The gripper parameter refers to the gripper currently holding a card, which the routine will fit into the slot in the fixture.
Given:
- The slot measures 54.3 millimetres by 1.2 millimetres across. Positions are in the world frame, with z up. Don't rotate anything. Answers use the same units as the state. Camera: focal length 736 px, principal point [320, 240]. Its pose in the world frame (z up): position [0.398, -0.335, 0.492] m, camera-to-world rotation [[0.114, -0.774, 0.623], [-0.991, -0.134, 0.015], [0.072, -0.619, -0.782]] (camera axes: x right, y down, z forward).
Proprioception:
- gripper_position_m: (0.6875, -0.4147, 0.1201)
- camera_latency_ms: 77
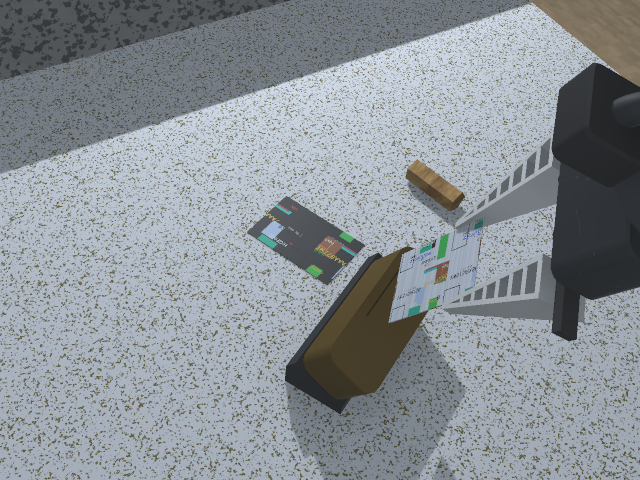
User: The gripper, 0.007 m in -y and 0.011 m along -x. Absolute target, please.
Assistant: (0.6765, -0.4217, 0.1201)
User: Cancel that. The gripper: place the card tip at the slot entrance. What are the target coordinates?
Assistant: (0.6905, -0.4082, 0.1125)
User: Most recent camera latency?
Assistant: 77 ms
